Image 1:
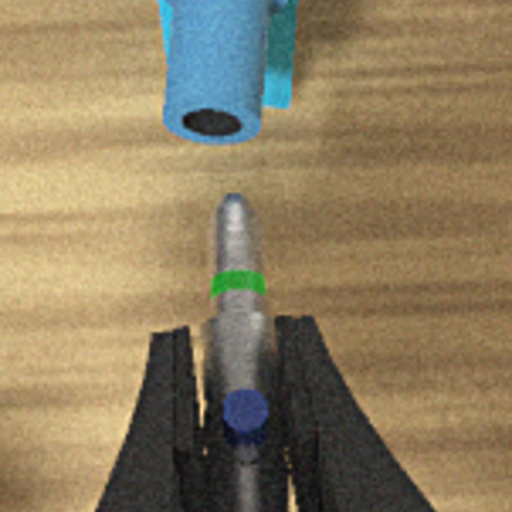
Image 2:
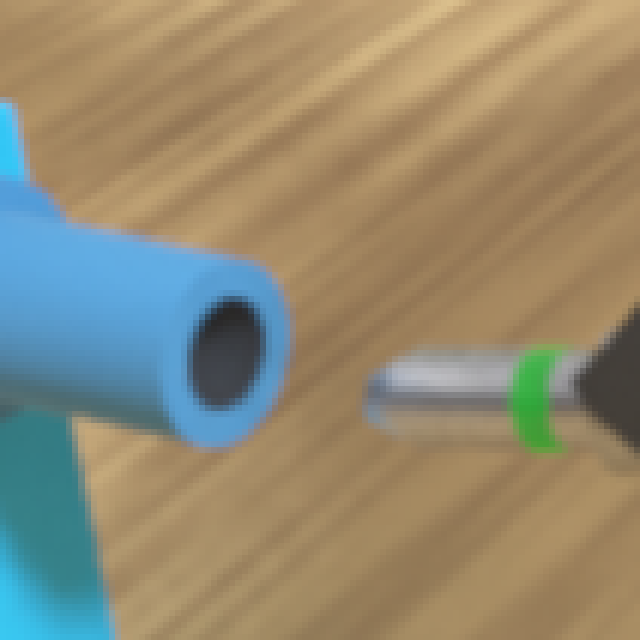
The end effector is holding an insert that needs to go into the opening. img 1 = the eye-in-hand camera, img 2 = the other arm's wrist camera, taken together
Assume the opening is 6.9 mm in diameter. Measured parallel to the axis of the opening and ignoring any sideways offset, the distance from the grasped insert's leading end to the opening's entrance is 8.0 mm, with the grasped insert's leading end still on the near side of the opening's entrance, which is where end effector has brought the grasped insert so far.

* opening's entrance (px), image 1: (211, 123)
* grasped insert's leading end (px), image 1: (233, 199)
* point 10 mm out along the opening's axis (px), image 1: (204, 205)
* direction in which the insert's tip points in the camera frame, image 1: [-0.04, -0.92, 0.39]
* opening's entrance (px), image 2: (226, 353)
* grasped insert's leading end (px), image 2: (379, 398)
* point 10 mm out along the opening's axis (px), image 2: (371, 385)
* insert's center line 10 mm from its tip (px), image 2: (532, 400)
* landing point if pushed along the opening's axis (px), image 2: (266, 373)
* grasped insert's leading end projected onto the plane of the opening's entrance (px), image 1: (238, 135)
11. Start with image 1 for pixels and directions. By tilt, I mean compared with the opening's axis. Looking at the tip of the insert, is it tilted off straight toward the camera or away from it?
Away
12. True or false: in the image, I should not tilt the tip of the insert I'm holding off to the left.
True
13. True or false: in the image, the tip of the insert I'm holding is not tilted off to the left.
False
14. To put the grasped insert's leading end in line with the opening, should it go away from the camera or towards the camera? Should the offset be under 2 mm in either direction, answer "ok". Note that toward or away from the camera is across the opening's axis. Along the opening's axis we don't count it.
towards
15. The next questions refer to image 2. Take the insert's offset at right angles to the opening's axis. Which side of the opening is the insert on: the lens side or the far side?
the far side
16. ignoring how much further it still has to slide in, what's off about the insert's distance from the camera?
it's too far
